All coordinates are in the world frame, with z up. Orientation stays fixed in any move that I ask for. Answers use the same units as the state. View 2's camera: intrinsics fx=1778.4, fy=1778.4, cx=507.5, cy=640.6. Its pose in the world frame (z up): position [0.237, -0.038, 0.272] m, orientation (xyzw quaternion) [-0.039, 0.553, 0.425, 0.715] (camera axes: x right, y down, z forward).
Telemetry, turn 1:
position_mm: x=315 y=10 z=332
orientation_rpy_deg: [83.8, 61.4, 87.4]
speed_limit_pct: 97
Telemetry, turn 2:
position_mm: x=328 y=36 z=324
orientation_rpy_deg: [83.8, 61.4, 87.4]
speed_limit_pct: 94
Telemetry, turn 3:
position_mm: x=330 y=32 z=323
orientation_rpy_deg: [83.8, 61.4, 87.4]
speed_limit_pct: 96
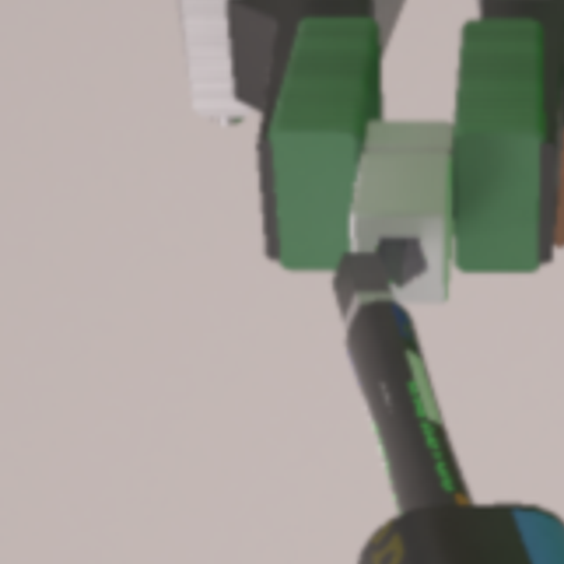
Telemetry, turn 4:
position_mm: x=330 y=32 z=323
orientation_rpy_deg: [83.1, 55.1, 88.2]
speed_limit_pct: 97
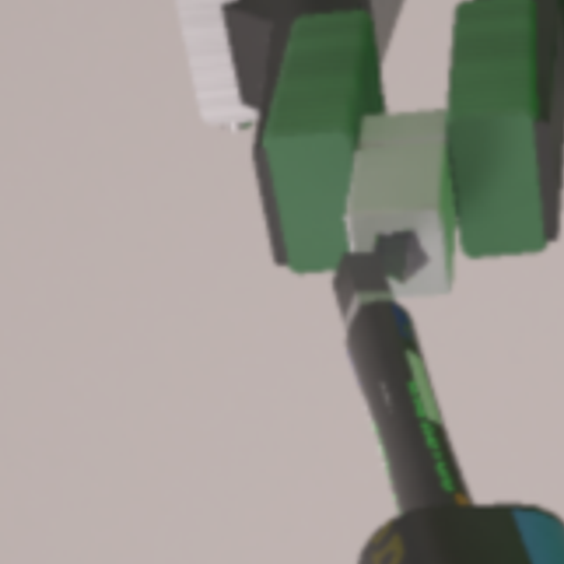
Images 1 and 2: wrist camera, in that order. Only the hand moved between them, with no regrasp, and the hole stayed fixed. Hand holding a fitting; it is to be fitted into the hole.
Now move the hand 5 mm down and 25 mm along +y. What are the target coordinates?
x=330 y=57 z=318
